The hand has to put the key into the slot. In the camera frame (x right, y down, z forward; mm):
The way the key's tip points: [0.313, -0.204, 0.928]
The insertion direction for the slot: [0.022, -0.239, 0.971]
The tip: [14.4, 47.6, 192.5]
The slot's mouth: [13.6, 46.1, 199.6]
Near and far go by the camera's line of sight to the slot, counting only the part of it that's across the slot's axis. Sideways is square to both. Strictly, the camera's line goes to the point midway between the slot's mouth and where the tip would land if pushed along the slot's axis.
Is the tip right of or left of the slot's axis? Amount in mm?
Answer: Right, 0.9 mm

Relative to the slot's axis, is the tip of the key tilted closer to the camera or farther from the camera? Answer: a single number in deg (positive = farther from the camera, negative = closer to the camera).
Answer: 3

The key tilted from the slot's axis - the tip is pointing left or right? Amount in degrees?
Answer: Right, 17°
